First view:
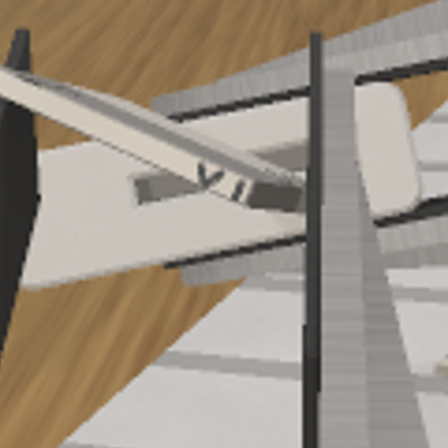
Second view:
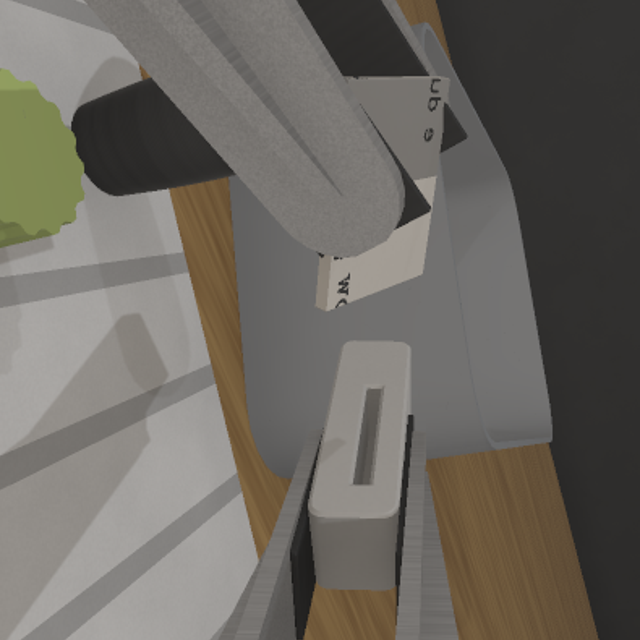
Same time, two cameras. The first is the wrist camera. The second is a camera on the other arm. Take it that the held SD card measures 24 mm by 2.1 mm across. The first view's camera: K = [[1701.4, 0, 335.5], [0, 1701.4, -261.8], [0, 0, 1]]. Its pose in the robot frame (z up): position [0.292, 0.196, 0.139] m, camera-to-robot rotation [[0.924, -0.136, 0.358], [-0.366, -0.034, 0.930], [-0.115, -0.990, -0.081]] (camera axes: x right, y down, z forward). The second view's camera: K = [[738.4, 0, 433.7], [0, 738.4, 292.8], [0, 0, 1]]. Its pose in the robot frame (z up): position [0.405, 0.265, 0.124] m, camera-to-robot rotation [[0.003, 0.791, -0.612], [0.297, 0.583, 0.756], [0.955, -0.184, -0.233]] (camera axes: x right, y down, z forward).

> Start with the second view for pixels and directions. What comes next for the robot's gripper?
Tilt the held SD card's back end 8.0° to the left and 9.4° toward the viewer, pivoting on its leading end. Turn it 33.7° anticlockwise, as seen from its back end. Shift the held SD card 2 mm to the left and 2 mm away from the viewer. Then push it straight in.

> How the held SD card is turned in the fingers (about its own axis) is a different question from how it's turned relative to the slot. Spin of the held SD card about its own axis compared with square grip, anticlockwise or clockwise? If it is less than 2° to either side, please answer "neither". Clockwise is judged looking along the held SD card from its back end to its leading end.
Clockwise
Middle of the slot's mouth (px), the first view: (244, 170)
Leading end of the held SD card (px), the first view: (228, 157)
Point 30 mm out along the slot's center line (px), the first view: (219, 180)
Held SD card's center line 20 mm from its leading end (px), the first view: (161, 143)
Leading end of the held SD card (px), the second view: (373, 290)
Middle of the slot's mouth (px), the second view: (368, 430)
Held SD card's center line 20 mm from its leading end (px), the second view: (387, 162)
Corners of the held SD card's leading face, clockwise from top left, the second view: (315, 307), (412, 271), (422, 275), (326, 312)
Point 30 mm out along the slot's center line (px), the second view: (361, 286)
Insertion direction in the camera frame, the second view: [-0.01, 0.85, 0.53]
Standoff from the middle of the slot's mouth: 30 mm
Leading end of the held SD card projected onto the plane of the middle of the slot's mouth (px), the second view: (378, 435)
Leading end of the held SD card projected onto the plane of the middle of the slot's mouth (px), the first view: (252, 150)

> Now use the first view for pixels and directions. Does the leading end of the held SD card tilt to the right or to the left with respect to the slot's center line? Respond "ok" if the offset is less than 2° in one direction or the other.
Right
